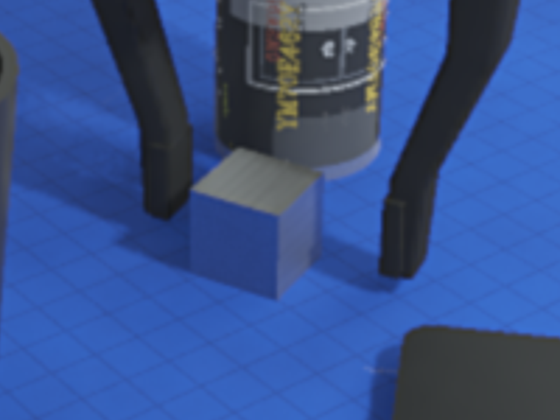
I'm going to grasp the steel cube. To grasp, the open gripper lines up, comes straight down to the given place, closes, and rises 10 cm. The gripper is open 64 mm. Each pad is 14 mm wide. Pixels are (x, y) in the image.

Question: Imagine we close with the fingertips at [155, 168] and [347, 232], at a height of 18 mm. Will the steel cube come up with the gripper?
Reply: Yes.
